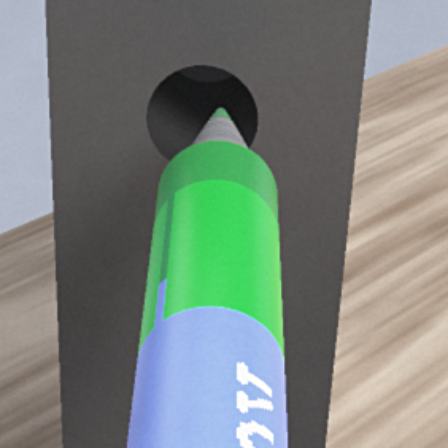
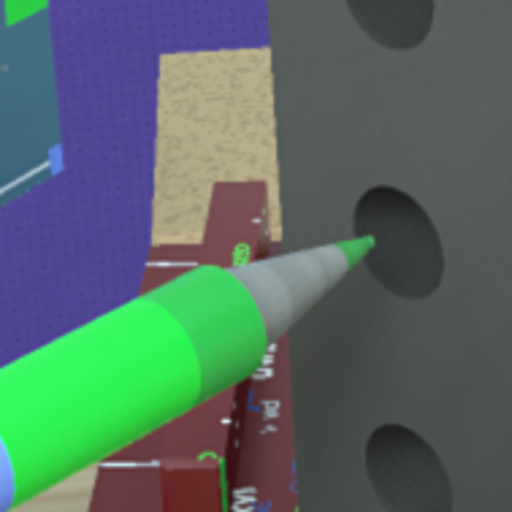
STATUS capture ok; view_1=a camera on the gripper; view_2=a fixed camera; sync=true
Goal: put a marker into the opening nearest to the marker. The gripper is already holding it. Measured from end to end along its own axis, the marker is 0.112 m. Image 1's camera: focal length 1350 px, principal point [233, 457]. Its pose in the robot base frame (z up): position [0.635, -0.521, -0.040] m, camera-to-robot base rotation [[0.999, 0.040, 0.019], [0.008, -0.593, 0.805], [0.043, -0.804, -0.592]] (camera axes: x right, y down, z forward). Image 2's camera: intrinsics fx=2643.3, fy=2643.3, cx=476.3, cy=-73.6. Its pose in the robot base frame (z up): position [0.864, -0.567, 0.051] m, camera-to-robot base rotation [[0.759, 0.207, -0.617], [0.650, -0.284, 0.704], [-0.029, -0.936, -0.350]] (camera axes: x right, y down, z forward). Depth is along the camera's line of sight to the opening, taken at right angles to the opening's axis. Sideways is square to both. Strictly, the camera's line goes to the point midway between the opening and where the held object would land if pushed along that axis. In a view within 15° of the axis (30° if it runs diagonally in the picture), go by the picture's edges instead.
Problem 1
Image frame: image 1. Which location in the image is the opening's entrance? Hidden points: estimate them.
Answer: [202, 119]

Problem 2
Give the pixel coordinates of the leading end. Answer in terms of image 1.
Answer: [220, 113]

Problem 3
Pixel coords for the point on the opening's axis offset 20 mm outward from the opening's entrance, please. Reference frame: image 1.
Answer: [198, 174]

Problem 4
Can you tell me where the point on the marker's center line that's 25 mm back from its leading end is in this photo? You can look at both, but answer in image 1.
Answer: [218, 185]

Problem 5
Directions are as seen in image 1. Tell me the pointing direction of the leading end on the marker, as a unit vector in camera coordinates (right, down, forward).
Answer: [0.01, -0.59, 0.81]

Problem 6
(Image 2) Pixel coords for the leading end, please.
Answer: [370, 241]

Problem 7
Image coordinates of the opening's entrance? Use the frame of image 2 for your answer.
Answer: [397, 243]

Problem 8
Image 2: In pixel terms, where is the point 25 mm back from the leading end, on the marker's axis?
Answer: [242, 311]

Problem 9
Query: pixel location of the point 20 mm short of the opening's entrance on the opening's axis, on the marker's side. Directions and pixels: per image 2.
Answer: [300, 296]

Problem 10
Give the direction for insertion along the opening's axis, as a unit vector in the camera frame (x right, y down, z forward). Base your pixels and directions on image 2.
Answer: [0.65, -0.28, 0.70]

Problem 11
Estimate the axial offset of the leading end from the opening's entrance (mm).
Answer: 8.5

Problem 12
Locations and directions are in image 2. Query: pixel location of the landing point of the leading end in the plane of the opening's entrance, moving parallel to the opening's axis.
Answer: [411, 219]

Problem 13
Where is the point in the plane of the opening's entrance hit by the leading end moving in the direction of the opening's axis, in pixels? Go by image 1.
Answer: [221, 91]

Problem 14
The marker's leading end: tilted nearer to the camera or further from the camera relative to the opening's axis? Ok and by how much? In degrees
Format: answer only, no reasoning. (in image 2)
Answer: 0 deg

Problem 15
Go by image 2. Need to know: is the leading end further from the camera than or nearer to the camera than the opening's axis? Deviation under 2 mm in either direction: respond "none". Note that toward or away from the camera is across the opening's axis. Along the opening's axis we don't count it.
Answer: Nearer

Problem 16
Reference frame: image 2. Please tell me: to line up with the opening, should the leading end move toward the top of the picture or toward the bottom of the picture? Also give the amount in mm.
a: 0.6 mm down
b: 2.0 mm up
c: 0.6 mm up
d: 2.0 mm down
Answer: d

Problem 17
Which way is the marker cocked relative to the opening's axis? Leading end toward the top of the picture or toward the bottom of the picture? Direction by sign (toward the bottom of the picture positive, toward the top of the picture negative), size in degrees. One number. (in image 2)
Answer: 0

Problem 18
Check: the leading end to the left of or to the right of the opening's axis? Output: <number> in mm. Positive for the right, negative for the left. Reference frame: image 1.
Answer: 2.8

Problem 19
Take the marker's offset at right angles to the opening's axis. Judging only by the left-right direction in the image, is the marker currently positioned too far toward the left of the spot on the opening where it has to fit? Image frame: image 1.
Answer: No
